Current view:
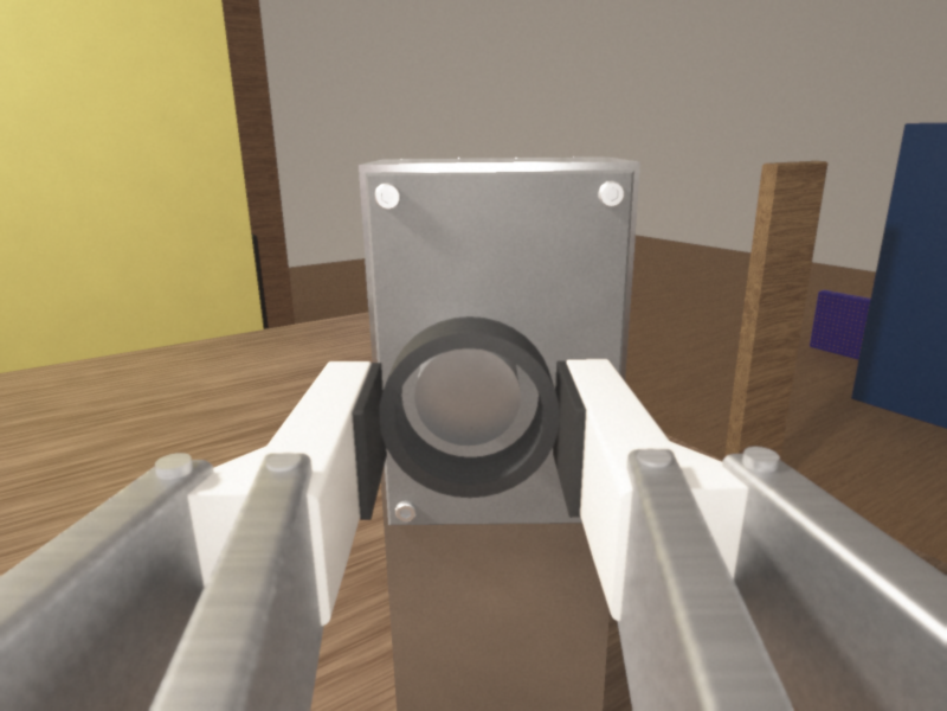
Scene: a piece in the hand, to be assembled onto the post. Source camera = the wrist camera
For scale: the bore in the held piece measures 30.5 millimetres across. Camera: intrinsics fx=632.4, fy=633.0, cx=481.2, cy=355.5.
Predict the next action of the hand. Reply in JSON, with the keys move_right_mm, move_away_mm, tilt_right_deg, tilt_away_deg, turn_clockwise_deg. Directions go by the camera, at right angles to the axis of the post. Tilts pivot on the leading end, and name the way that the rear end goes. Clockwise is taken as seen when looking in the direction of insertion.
{"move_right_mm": -0.6, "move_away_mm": 1.1, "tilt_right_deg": 0, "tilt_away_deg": 0, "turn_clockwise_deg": 0}
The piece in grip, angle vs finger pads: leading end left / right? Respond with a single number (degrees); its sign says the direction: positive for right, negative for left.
1
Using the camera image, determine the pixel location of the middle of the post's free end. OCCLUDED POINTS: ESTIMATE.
(467, 398)
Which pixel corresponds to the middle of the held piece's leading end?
(470, 396)
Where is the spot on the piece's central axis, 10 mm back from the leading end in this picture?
(469, 414)
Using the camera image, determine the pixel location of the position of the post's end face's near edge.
(469, 347)
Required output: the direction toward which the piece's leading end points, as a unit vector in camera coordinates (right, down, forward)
[0.00, -0.33, 0.95]
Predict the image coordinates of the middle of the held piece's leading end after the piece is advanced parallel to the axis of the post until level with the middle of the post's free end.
(470, 393)
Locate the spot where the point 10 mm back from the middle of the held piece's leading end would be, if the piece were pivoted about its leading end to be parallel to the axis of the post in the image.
(469, 414)
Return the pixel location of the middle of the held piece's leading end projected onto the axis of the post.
(467, 400)
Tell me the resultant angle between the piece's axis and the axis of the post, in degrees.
0°
